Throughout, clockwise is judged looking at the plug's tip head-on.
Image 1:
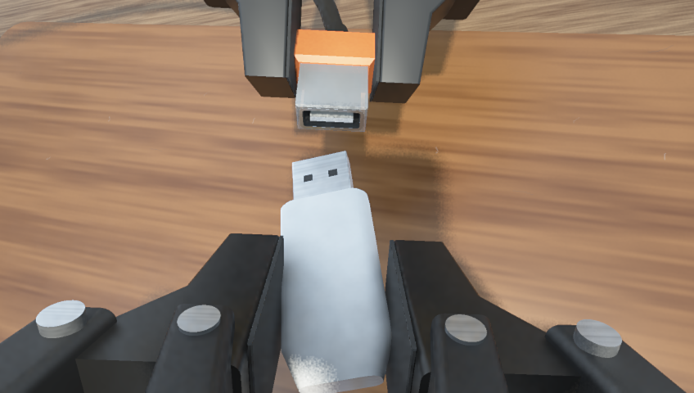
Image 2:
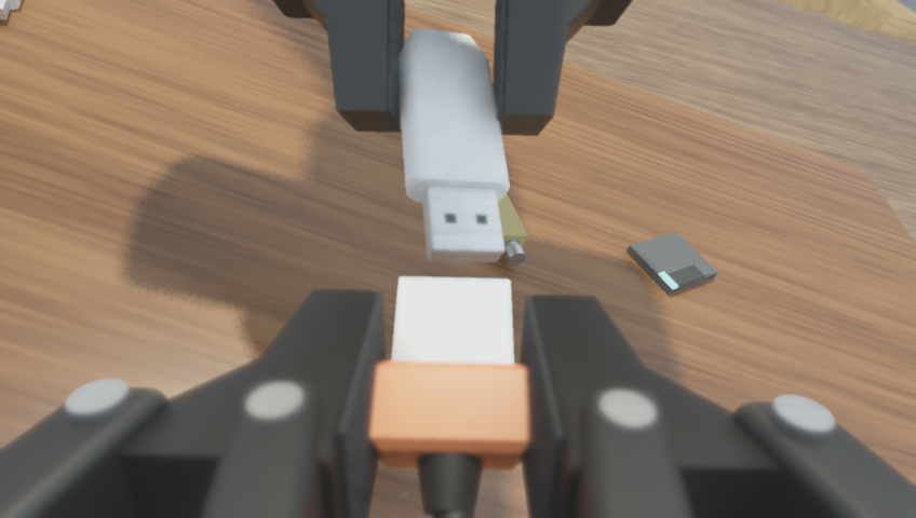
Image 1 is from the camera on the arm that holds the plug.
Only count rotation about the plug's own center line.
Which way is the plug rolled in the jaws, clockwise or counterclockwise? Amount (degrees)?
13.8° clockwise

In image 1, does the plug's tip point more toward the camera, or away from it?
away

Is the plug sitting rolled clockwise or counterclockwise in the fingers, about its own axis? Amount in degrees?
13.8° clockwise
